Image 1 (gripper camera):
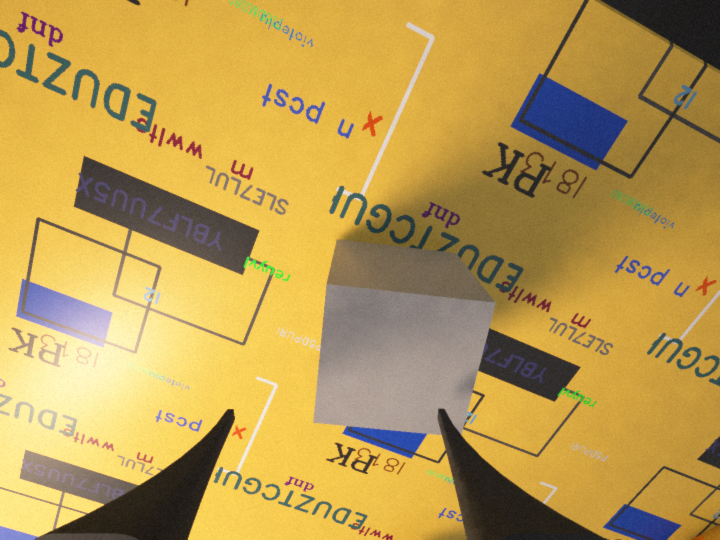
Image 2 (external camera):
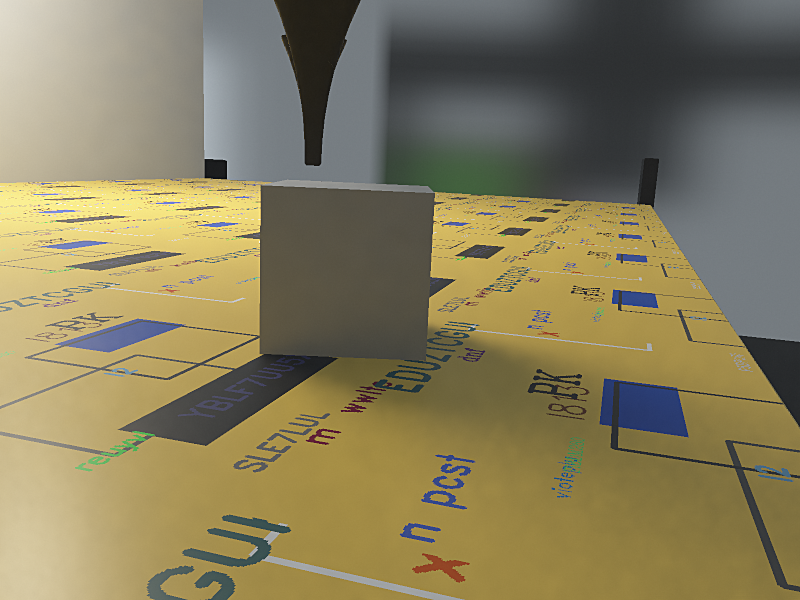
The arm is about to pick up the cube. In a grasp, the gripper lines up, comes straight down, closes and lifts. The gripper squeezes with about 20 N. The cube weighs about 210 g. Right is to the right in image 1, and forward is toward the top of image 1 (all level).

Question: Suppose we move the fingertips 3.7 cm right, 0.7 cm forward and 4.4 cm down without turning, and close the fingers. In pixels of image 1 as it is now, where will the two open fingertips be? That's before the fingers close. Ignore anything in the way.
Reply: (338, 339) and (498, 339)

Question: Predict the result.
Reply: A finger hits the cube on the way in.

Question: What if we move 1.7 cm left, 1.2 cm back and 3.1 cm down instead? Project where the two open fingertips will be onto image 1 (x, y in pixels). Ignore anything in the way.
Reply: (221, 389) and (387, 388)

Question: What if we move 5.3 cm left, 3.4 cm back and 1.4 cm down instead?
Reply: (134, 455) and (308, 454)

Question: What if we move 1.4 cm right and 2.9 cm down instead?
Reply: (285, 370) and (456, 369)
